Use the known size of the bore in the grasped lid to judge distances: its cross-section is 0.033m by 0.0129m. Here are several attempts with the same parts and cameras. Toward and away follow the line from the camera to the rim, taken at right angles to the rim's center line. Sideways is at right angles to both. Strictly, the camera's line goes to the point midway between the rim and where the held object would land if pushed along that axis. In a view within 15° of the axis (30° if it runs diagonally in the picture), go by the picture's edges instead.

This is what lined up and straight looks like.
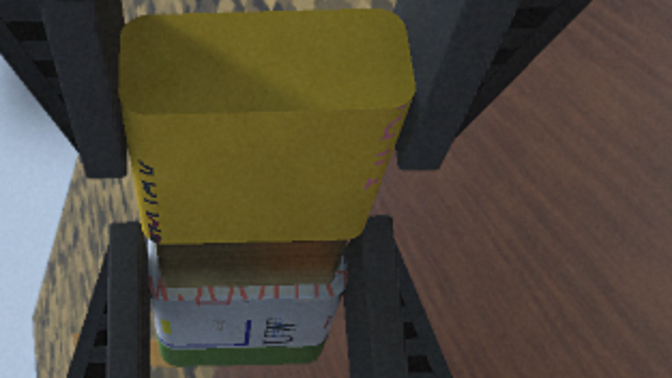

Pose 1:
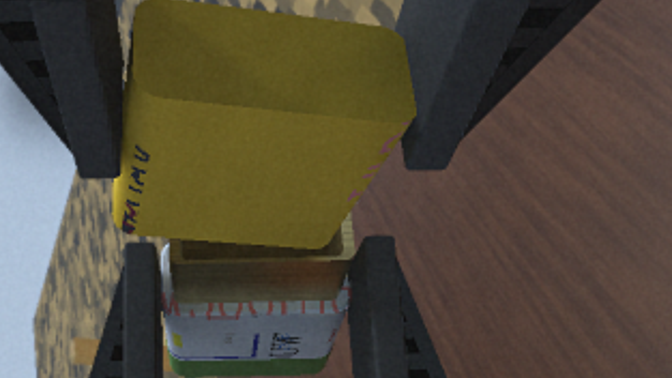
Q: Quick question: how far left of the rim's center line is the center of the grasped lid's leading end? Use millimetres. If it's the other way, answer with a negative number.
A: +6.5

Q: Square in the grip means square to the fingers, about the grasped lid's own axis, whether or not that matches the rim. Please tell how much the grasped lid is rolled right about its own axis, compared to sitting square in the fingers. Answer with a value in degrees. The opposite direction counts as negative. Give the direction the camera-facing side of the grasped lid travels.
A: 0

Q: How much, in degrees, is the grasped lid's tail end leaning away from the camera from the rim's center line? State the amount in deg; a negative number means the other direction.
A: +2
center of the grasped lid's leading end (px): (223, 200)
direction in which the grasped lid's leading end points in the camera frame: [-0.18, 0.40, 0.90]

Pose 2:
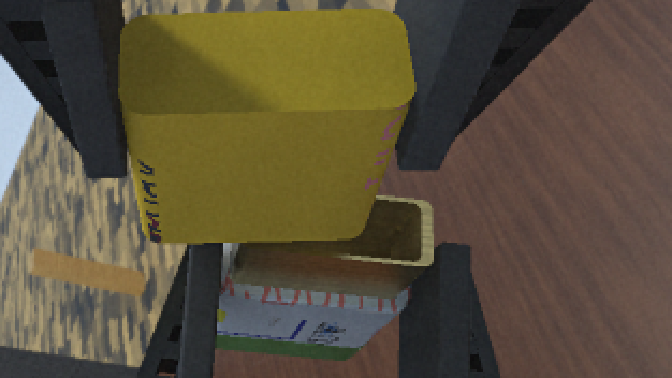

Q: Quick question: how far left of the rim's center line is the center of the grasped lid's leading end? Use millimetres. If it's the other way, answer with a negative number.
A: +14.5

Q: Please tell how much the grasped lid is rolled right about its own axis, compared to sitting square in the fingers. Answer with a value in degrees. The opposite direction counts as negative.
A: 0

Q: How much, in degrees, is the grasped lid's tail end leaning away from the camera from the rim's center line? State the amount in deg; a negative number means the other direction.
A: +3
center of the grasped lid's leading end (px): (252, 200)
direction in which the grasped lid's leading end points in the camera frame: [0.02, 0.40, 0.92]

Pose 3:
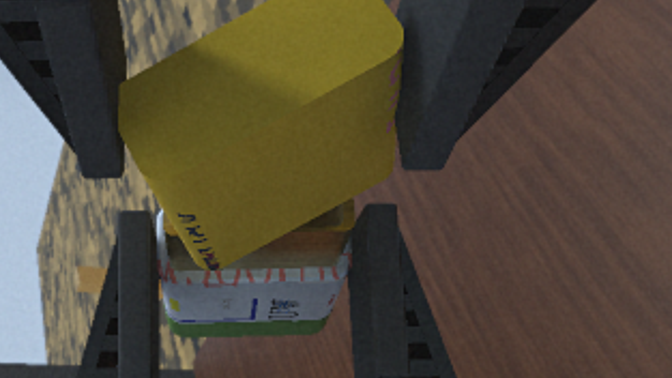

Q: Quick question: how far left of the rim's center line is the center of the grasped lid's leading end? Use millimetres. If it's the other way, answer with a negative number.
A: -3.3

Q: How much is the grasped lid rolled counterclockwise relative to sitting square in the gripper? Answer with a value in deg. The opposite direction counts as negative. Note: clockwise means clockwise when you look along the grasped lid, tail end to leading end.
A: +25

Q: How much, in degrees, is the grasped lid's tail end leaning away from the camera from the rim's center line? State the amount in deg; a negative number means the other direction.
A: -3
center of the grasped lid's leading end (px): (279, 187)
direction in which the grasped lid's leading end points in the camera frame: [0.21, 0.29, 0.93]

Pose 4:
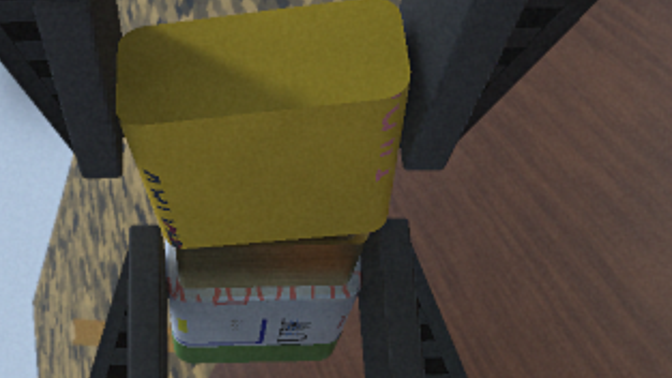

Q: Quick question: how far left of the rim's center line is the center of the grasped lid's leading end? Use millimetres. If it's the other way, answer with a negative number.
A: 0.0

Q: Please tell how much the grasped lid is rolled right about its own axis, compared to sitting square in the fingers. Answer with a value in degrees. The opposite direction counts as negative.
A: 0
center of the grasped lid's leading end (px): (271, 199)
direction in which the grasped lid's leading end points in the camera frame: [0.15, 0.39, 0.91]

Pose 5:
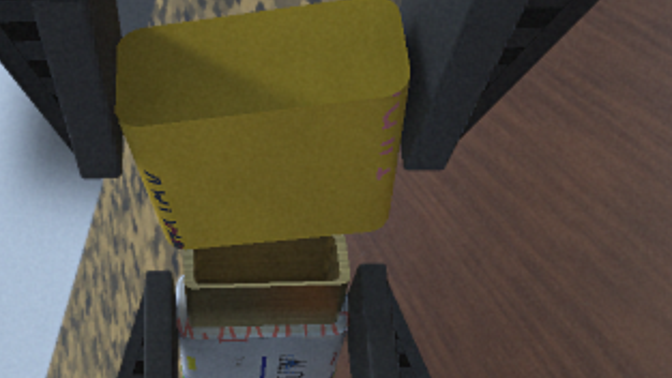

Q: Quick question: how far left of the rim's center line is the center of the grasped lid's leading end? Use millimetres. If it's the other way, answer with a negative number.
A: -0.4

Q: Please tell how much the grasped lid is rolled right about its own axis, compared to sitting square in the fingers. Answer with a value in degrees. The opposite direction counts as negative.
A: 0

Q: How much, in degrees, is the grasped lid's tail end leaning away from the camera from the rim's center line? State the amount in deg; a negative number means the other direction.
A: -6
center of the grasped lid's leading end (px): (273, 199)
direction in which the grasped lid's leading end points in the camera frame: [0.16, 0.39, 0.91]

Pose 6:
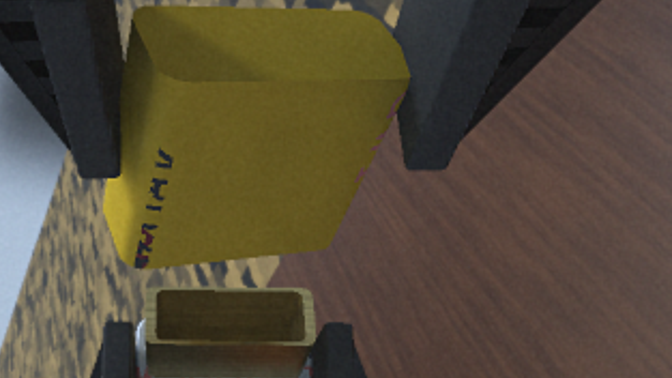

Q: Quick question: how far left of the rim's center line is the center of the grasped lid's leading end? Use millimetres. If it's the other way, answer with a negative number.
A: +3.9

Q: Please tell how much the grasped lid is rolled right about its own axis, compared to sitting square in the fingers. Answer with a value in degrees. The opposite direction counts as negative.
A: +18

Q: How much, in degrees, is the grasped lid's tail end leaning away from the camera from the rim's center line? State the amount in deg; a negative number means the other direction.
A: +13
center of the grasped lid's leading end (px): (220, 223)
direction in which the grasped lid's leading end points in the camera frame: [-0.21, 0.62, 0.76]

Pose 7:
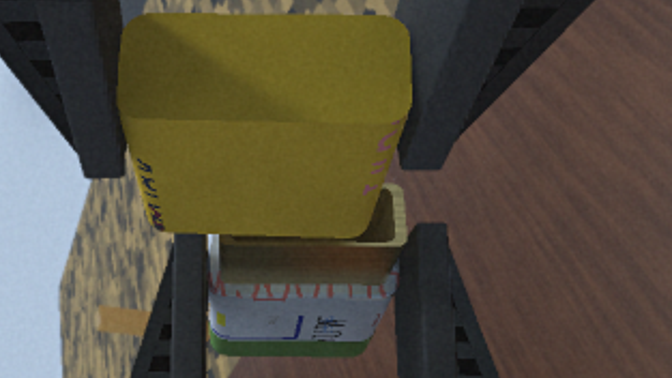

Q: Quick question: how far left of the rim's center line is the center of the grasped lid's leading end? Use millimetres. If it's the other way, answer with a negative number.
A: +9.5

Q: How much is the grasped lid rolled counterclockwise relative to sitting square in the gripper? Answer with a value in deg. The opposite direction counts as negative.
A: -5

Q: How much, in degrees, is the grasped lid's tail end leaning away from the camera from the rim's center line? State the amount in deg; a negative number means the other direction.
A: -3
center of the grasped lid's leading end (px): (257, 192)
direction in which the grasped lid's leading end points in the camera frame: [0.06, 0.33, 0.94]
